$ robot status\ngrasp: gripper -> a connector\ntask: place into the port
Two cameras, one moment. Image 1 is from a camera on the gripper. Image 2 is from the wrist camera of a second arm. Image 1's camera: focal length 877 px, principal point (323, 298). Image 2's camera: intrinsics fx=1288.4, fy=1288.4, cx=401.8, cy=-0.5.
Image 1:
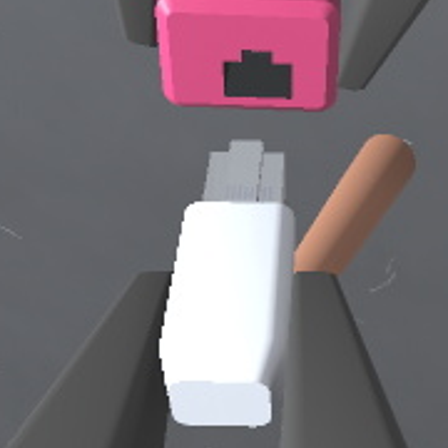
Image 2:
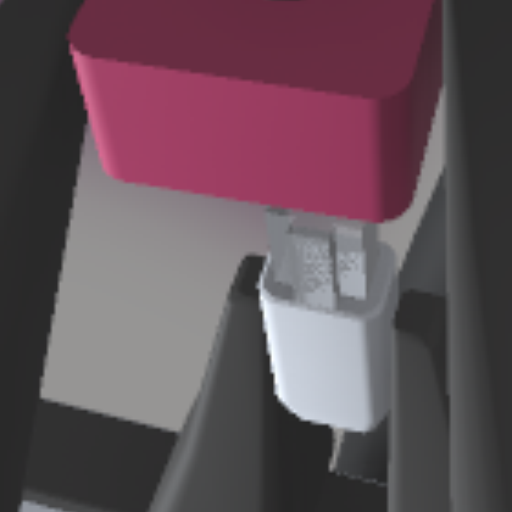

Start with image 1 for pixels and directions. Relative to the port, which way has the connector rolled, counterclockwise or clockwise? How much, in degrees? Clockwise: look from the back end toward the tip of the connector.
2° counterclockwise
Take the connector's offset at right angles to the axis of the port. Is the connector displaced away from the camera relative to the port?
Yes
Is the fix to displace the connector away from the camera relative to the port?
No
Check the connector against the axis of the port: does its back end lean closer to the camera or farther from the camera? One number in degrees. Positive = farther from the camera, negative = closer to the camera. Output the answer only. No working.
+2
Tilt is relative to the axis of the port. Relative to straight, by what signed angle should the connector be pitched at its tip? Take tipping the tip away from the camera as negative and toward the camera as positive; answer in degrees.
-2°
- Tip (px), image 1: (248, 168)
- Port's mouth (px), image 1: (257, 80)
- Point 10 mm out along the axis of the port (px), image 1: (253, 111)
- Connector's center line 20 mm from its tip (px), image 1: (238, 252)
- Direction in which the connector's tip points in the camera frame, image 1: [0.01, -0.72, 0.70]
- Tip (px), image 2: (320, 197)
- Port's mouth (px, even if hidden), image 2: (301, 109)
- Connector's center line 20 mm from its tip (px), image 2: (330, 291)
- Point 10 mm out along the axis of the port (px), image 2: (307, 170)
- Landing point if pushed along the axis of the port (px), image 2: (310, 79)
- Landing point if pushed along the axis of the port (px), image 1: (257, 101)
